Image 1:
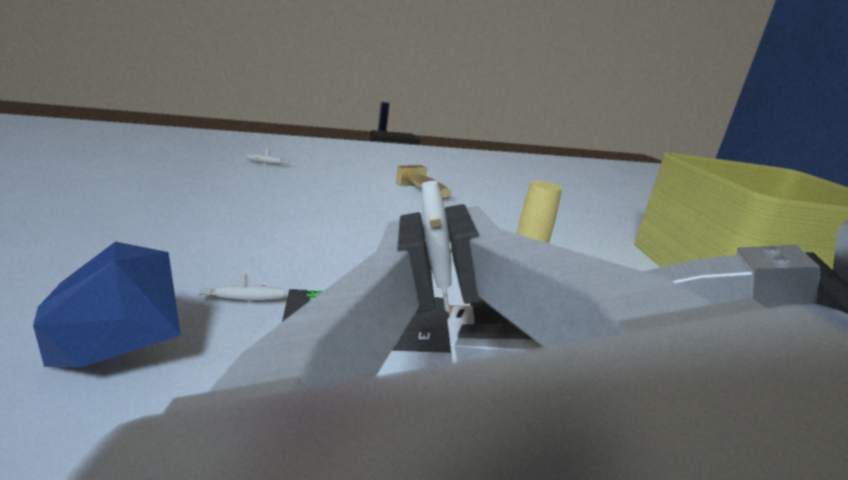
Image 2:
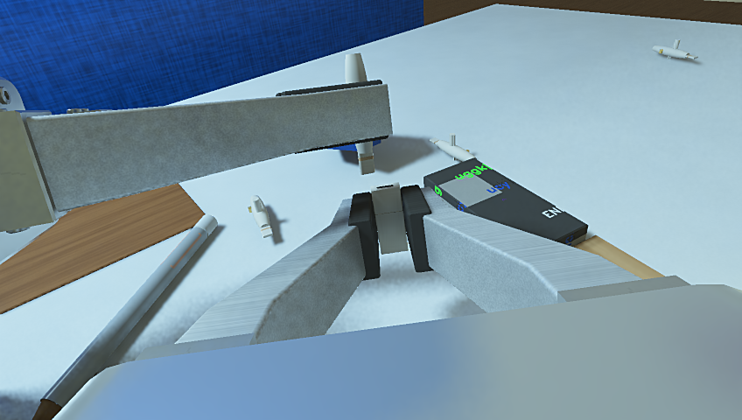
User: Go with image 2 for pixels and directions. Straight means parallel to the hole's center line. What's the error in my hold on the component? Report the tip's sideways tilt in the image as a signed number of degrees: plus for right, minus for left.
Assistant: -2°
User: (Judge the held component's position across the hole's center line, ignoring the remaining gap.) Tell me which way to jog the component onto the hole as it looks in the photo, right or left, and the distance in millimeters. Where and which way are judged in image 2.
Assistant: Right, 5 millimeters
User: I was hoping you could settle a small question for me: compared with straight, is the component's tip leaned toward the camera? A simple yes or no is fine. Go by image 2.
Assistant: Yes
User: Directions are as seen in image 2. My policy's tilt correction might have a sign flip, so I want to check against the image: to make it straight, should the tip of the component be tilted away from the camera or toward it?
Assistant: The tip should be tilted away from the camera.
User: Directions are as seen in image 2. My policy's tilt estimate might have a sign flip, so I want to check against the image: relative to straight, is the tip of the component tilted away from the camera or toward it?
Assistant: The tip is tilted toward the camera.
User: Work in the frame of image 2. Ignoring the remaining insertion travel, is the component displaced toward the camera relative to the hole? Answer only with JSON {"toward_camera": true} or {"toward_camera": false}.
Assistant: {"toward_camera": false}
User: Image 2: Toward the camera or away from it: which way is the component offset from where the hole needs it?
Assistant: Away
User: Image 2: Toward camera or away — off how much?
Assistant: 3 mm away from the camera.
